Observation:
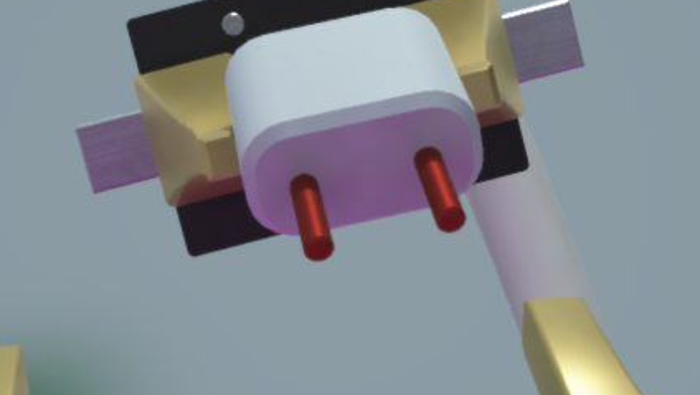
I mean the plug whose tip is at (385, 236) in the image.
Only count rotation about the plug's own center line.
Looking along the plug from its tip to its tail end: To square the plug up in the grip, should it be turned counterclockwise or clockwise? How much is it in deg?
3° counterclockwise

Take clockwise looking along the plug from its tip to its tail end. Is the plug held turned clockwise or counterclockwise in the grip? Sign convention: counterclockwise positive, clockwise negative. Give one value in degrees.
-3

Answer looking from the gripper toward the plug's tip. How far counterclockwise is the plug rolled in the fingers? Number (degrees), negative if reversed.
+3

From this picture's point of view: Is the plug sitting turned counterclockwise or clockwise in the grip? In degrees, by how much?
3° clockwise
